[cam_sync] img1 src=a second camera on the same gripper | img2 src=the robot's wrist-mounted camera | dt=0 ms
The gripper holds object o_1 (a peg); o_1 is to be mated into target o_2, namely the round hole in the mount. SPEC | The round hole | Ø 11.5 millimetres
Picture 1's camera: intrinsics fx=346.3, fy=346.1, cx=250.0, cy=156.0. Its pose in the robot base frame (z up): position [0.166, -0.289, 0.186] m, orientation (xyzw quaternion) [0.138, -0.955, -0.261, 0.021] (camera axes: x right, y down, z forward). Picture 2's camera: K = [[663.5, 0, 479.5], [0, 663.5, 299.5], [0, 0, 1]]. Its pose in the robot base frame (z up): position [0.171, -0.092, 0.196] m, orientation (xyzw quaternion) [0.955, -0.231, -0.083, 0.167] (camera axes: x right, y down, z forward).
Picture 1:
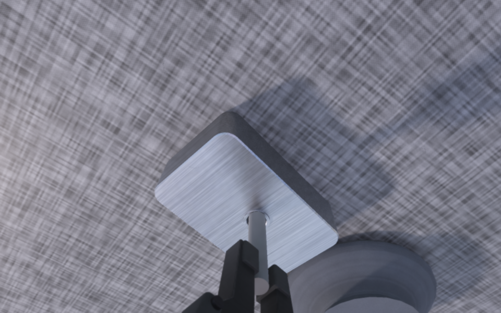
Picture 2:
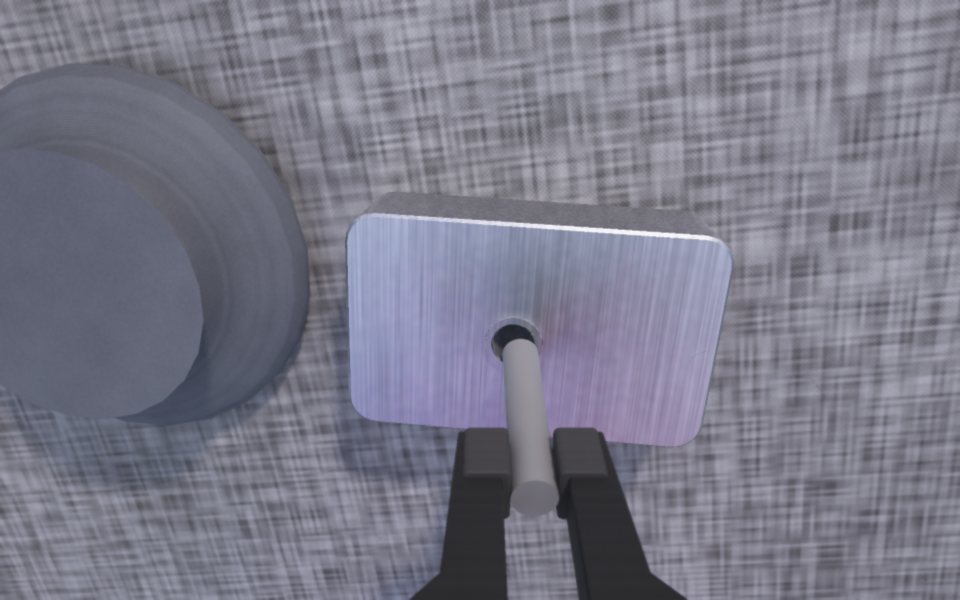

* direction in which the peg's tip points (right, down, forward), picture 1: [0.01, -0.38, 0.93]
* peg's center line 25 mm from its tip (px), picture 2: (525, 409)
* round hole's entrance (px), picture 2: (513, 344)
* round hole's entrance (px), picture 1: (256, 221)
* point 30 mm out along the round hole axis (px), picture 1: (255, 260)
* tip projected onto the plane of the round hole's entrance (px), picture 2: (520, 352)
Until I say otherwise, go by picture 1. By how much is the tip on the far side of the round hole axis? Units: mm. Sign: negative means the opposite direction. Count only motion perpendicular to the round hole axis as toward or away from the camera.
-3.1
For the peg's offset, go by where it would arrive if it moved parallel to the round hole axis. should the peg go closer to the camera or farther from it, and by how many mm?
farther from the camera, 3.1 mm
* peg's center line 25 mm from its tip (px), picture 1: (257, 245)
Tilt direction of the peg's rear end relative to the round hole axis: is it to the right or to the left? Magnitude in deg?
1.2° right
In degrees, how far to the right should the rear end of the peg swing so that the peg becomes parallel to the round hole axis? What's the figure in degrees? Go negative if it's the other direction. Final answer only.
-1.2
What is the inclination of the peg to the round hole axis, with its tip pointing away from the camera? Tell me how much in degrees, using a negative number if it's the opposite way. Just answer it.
8.1
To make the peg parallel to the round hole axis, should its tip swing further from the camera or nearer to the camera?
nearer
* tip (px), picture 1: (257, 218)
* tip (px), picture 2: (520, 354)
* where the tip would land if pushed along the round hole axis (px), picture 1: (257, 217)
